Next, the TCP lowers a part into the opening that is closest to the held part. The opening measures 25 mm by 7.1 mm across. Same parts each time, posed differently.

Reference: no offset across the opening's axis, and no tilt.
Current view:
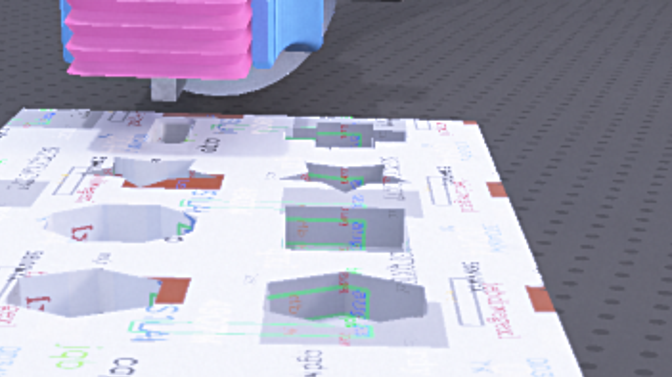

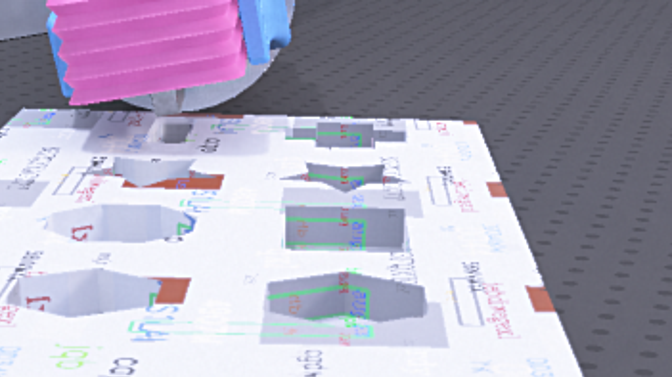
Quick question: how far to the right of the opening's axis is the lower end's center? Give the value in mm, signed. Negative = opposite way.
0
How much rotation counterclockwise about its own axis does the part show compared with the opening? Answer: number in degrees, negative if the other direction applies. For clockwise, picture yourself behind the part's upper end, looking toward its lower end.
+2.5
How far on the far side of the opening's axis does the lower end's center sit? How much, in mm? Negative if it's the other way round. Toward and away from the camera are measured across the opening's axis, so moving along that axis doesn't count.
0
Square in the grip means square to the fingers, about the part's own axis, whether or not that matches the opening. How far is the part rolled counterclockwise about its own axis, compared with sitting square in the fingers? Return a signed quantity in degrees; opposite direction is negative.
-2.6
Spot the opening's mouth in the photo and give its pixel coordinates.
(170, 130)
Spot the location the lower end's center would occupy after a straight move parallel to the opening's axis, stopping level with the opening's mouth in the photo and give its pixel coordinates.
(171, 130)

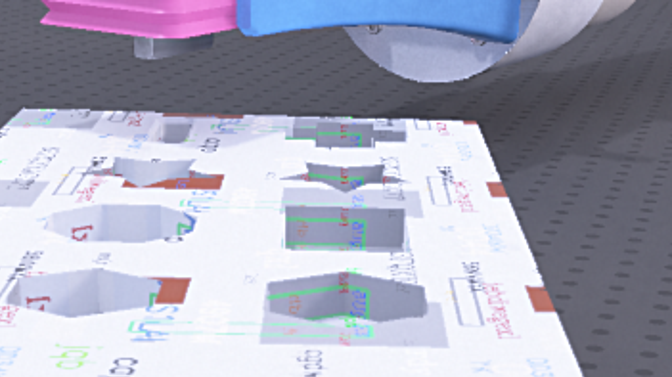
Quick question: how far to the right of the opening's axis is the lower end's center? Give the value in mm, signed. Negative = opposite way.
+1
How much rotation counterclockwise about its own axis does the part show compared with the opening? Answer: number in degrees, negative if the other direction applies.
-29.5
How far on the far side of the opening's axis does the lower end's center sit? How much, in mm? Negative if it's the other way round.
+11
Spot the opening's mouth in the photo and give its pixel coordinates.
(170, 130)
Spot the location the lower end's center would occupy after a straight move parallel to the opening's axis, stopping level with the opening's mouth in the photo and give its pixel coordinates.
(176, 120)

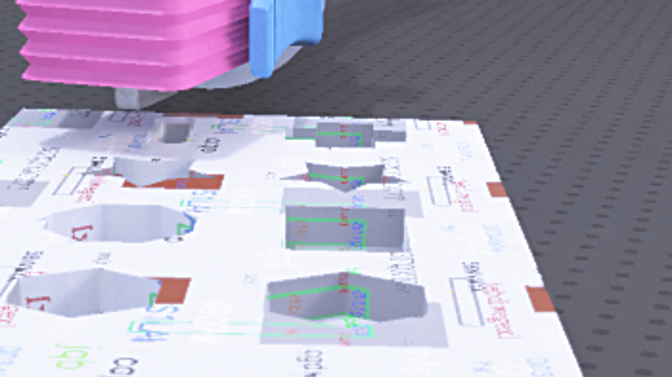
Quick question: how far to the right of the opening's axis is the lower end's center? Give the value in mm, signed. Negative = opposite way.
-5
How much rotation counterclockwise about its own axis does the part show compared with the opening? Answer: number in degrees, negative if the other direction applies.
-16.1
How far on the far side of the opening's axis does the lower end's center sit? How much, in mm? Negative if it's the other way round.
0
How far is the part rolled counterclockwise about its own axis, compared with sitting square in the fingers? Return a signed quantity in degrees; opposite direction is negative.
-16.1
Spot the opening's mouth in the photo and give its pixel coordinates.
(170, 130)
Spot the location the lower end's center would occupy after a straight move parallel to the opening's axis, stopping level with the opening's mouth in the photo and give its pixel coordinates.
(149, 130)
